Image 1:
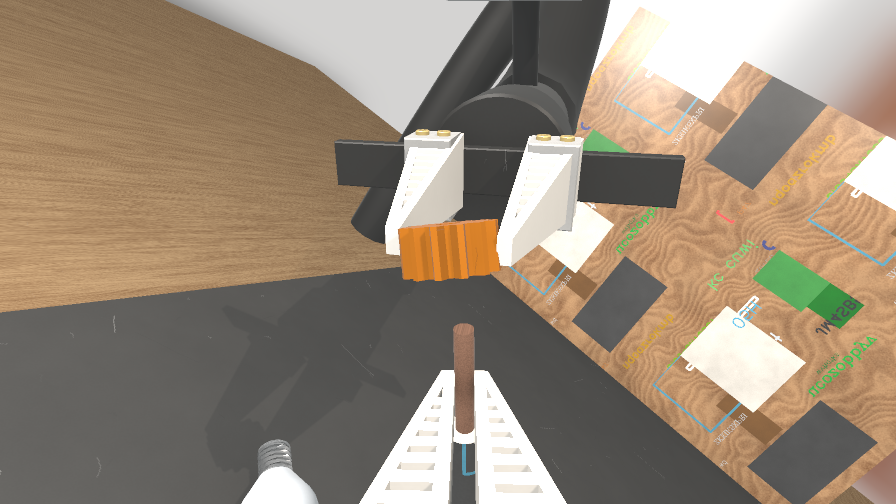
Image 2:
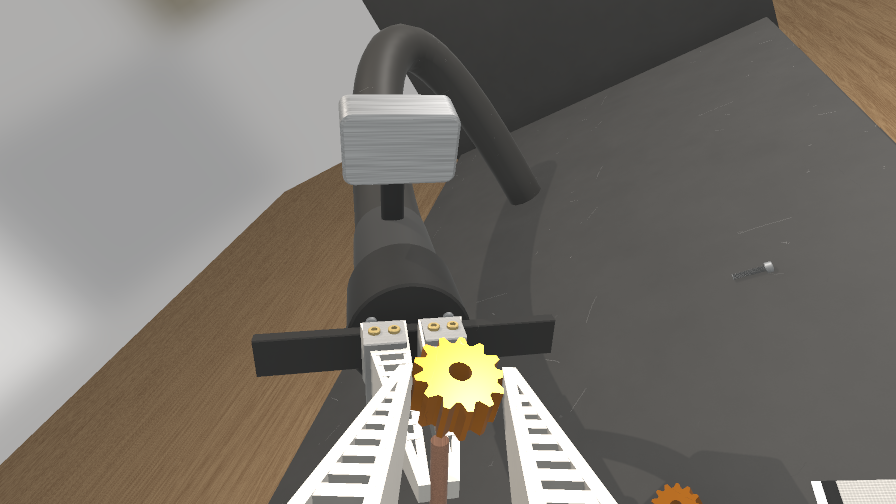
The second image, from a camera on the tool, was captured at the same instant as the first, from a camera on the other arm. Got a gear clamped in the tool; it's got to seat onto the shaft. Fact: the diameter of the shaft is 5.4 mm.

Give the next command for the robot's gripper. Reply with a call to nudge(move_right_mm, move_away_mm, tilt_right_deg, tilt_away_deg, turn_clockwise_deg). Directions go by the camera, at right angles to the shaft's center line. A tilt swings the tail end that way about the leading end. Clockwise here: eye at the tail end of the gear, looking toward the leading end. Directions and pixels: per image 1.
nudge(2.7, -2.7, 4, -19, 0)
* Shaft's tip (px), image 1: (463, 329)
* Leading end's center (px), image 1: (452, 272)
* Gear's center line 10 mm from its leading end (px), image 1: (448, 232)
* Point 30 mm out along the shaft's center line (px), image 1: (462, 219)
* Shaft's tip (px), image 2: (439, 440)
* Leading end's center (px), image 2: (452, 400)
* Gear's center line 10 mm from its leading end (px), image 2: (458, 376)
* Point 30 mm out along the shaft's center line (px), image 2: (442, 348)
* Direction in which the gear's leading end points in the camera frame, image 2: [-0.17, 0.80, 0.57]
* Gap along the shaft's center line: 15.0 mm
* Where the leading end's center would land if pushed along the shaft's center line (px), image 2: (450, 445)
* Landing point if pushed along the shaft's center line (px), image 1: (453, 323)
